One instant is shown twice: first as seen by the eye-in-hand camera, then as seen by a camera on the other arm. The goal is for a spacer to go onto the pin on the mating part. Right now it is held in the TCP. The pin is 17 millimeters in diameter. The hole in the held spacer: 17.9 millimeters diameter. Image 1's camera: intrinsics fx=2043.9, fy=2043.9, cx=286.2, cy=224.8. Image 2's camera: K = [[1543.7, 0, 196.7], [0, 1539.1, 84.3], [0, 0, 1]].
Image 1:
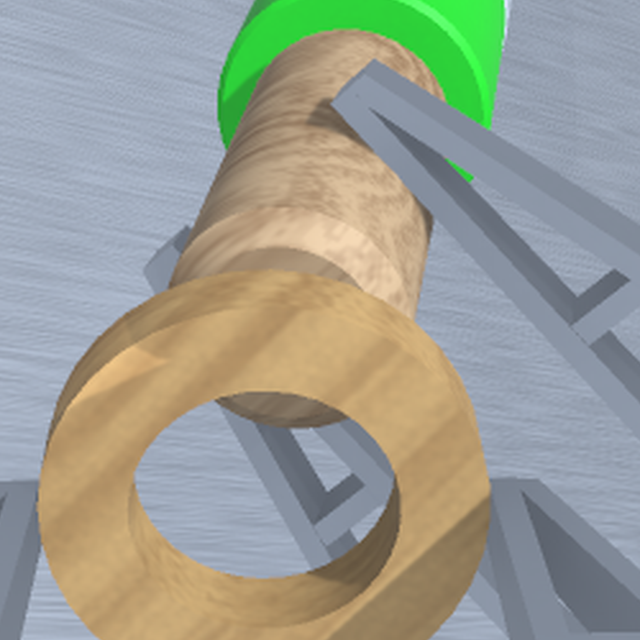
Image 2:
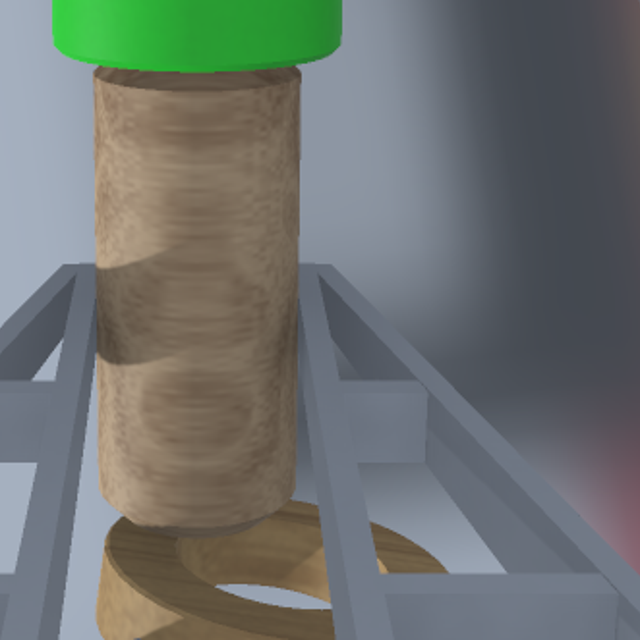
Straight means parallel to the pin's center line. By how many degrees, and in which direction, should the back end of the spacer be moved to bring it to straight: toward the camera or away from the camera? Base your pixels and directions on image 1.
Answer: 4°, away from the camera

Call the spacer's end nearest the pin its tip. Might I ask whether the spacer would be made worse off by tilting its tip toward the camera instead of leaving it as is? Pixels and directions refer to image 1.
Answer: No

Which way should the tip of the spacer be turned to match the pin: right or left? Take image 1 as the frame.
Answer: Right

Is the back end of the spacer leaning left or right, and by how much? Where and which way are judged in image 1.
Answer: Right, 8°

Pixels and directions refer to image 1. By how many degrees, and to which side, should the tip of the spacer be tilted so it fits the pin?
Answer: 8° to the right

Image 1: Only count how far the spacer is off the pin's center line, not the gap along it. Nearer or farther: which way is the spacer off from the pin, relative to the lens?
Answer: Farther
